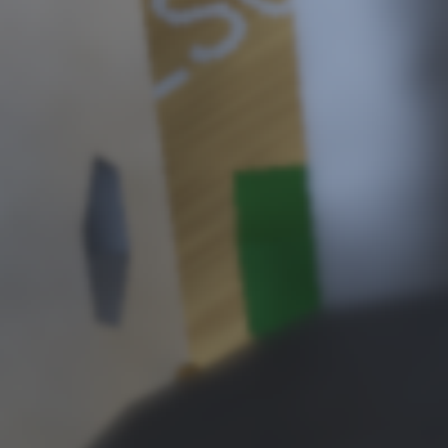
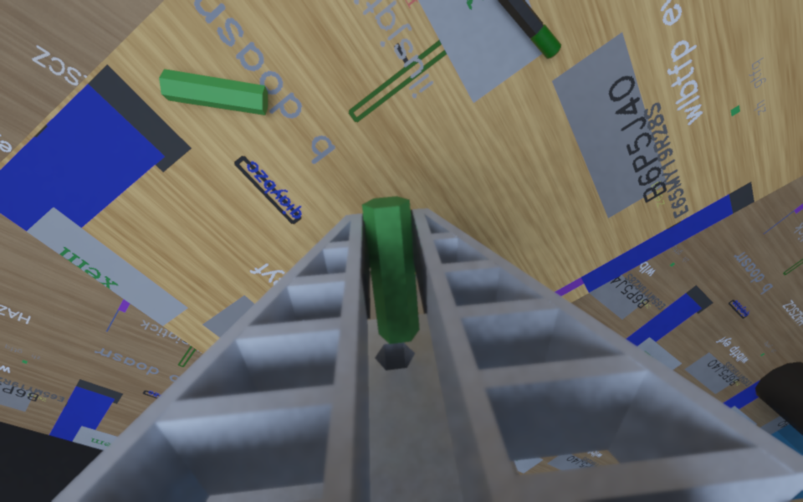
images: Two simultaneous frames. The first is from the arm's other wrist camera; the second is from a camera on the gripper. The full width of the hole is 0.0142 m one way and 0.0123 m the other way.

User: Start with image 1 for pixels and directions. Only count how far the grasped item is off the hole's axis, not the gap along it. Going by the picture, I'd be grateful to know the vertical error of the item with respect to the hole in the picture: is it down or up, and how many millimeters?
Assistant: Down, 1.6 mm
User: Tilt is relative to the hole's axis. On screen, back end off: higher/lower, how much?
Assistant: Higher, 3°
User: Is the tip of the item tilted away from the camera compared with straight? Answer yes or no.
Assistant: no
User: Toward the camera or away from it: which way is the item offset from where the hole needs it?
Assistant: Away
